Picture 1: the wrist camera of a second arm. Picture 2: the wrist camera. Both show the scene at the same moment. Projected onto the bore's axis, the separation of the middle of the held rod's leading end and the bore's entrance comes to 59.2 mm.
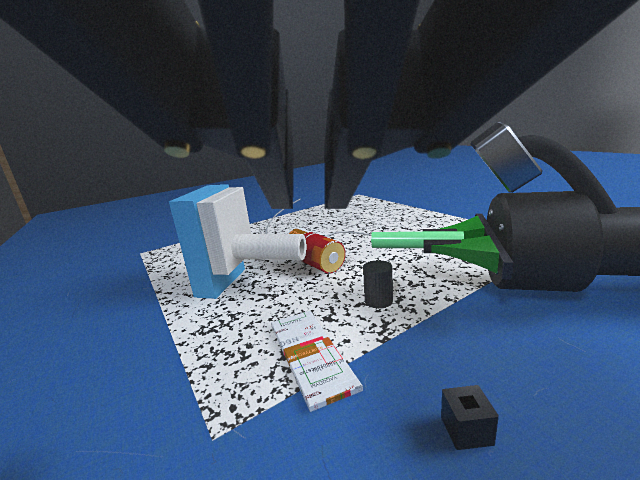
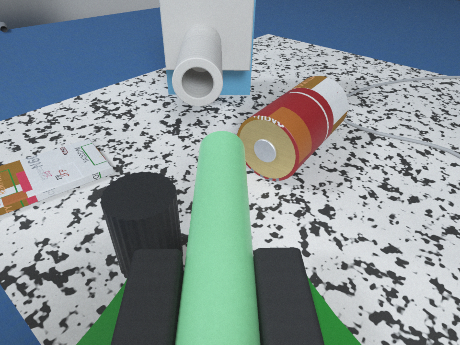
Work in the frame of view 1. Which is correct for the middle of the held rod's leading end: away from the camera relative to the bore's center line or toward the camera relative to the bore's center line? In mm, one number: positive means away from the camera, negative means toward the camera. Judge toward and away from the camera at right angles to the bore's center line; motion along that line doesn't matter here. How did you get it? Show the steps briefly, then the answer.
View 1: tip at (372, 239), bore at (302, 247)
View 2: tip at (222, 150), bore at (197, 83)
Let g be the gap along the axis, d the offset away from view 1's camera, and s the offset downward in view 1
s ≈ -6.6 mm
In view 1 it looks 58.9 mm out along the axis: 0.95 g + 0.31 d = 58.9
In view 2 it looks 9.8 mm across the axis (right is positive): 0.97 d - 0.24 s = 9.8
Solving: g = 59.2 mm, d = 8.5 mm
Final answer: 8.5
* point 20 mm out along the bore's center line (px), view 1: (324, 247)
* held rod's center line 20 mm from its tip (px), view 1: (396, 240)
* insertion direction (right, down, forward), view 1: [-0.96, 0.00, 0.27]
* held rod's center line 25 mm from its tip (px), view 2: (220, 206)
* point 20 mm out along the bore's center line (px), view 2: (195, 102)
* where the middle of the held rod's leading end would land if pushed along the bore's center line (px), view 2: (220, 77)
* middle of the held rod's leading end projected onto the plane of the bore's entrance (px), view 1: (305, 239)
